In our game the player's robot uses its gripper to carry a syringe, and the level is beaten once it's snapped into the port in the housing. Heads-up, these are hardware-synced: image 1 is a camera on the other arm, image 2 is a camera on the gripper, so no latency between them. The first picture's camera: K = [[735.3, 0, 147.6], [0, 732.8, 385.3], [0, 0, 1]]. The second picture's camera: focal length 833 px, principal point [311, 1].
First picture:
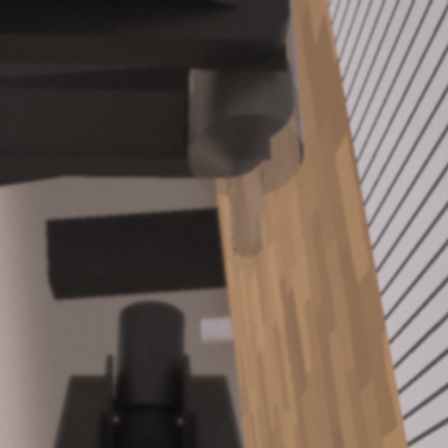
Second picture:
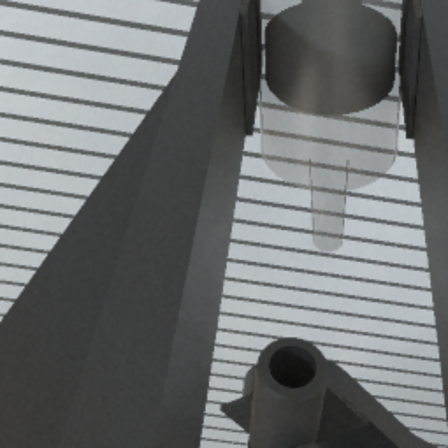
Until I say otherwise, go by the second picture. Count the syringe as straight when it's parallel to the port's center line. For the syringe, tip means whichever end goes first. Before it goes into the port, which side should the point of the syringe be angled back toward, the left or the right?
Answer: It should be angled back toward the left.
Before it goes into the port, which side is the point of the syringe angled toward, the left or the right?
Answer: It's angled toward the right.
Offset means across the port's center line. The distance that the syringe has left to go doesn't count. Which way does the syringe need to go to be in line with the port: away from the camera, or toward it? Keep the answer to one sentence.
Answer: It needs to go toward the camera.
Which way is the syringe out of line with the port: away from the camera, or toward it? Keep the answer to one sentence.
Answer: It is out of line away from the camera.
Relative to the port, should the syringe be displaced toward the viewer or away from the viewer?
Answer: Toward the viewer
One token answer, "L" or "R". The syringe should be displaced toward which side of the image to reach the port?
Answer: L
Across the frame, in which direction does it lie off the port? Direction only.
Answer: right
